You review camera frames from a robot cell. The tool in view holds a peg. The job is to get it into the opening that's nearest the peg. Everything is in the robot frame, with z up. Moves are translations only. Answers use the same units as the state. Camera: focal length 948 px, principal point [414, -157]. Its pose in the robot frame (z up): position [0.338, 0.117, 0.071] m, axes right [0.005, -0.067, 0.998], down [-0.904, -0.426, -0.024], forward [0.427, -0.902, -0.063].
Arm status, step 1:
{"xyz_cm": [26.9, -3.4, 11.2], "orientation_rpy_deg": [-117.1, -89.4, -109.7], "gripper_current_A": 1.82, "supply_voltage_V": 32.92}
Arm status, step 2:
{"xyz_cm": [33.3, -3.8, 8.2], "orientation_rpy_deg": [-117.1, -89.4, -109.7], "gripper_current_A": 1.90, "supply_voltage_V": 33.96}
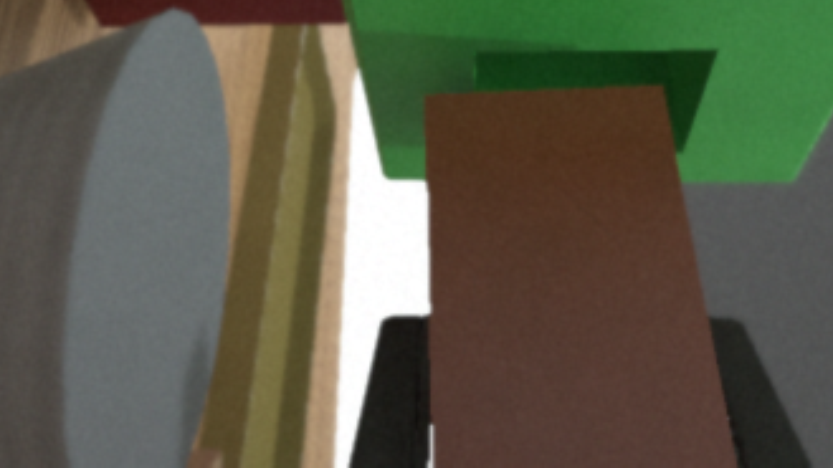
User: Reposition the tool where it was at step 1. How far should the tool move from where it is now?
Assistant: [-6.4, 0.4, 3.0]
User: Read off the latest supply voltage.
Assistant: 33.96 V
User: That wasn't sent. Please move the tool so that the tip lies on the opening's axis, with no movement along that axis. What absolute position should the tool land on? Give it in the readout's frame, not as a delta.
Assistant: [33.3, -3.9, 9.1]
